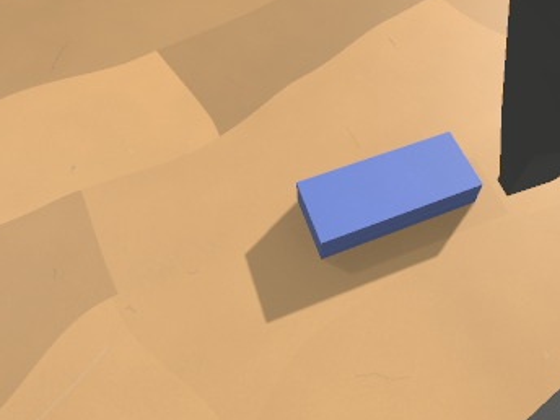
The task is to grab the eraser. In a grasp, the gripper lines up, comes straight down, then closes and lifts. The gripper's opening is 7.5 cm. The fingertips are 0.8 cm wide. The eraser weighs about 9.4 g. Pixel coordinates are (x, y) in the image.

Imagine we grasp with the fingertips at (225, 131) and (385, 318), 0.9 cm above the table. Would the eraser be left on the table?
Yes
